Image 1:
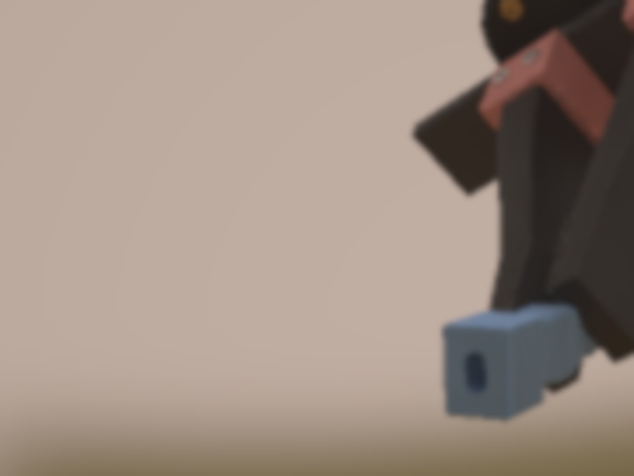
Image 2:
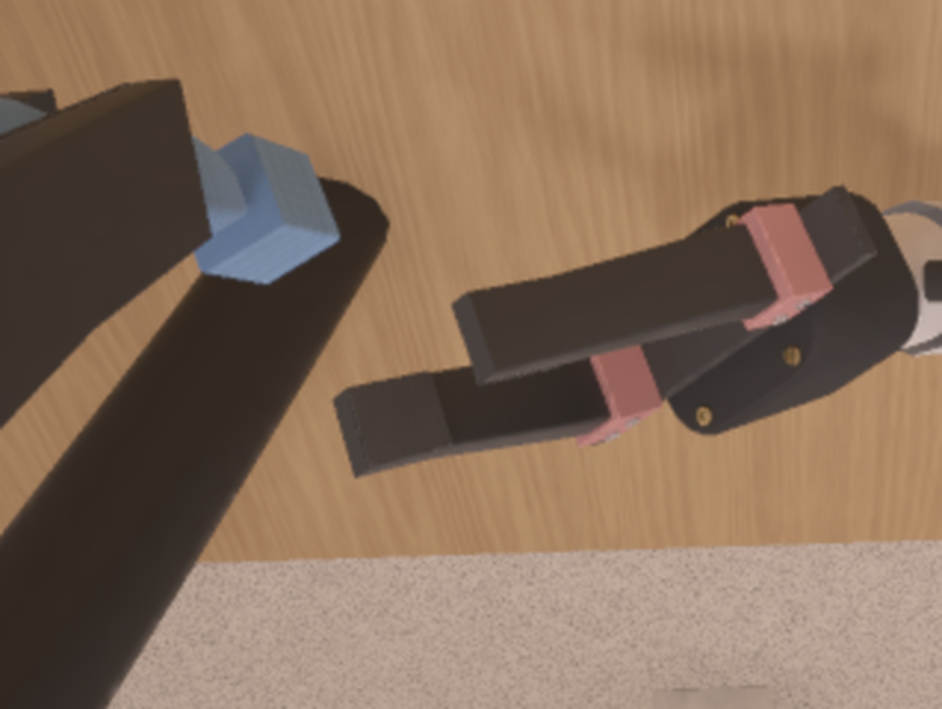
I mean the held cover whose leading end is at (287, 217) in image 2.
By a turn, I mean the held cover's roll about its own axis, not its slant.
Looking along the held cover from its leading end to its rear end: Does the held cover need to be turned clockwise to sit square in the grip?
No
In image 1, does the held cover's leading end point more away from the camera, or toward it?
Toward
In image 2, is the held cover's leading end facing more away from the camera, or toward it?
Away
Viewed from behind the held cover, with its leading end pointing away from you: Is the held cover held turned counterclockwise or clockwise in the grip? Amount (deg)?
Counterclockwise, 28°
